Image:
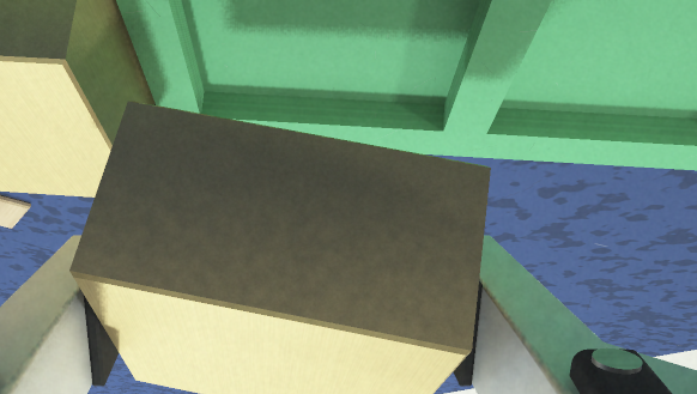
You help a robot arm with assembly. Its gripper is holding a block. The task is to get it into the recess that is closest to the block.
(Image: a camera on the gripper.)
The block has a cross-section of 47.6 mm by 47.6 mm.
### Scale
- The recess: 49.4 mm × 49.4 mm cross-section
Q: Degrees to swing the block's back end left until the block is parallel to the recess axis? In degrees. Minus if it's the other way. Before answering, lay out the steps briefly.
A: Leading end at (298, 217)
20 mm back along its center line: (273, 333)
If it were straight, that would be at (288, 339)
The difference has a component of 15.4 px left
At about 6.66 px/mm, that's 15.4 / 6.66 = 2.3 mm
Its back end leans asin(2.3 / 20) = 7° that way, so its leading end points right
Answer: -7
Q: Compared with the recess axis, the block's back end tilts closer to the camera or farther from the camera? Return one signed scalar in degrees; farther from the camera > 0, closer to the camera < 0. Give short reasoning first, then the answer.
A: Leading end at (298, 217)
20 mm back along its center line: (273, 333)
If it were straight, that would be at (288, 339)
The difference has a component of 3.1 px closer to the camera
At about 1.42 px/mm, that's 3.1 / 1.42 = 2.2 mm
Its back end leans asin(2.2 / 20) = 6° that way, so its leading end points farther from the camera
Answer: -6
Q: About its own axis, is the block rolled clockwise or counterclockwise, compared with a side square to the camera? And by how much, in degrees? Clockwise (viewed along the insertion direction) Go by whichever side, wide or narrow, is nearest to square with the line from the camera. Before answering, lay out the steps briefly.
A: Across its leading end, its midline runs from (156, 189) to (443, 244)
Square to the camera, that would run from (155, 186) to (441, 248)
So it's rolled about 3° counterclockwise
Answer: Counterclockwise, 3°
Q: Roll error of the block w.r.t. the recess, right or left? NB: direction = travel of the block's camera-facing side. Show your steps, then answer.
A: Across its leading end, its midline runs from (156, 189) to (443, 244)
Matched to the recess, that would run from (157, 193) to (445, 241)
So it's rolled about 3° right
Answer: Right
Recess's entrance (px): (323, 52)
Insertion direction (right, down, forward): [0.09, -0.95, 0.28]
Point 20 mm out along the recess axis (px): (315, 159)
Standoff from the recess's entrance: 30.3 mm
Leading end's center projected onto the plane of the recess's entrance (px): (312, 52)
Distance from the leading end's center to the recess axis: 1.9 mm
